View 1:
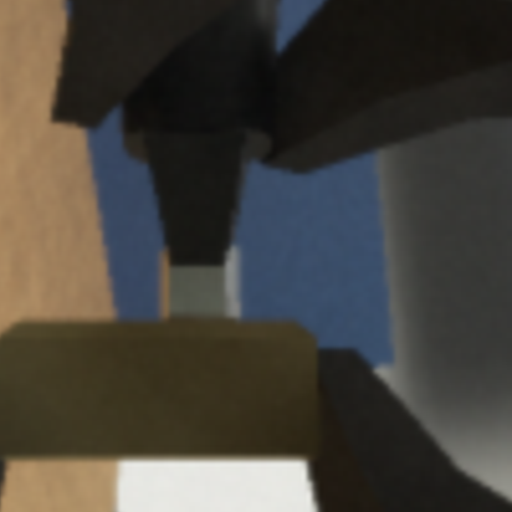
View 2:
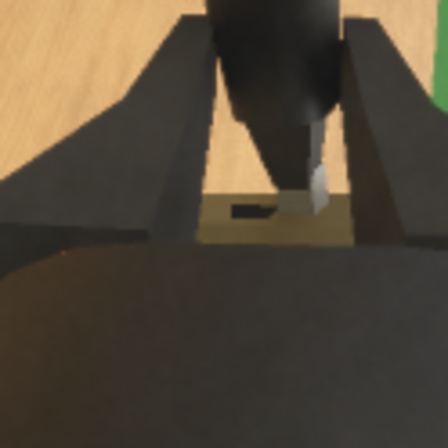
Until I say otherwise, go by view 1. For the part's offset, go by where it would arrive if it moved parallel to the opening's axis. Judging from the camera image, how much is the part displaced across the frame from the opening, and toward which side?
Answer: 10 mm toward the right
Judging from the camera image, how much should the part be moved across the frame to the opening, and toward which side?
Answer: 10 mm toward the left
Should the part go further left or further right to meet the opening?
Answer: left
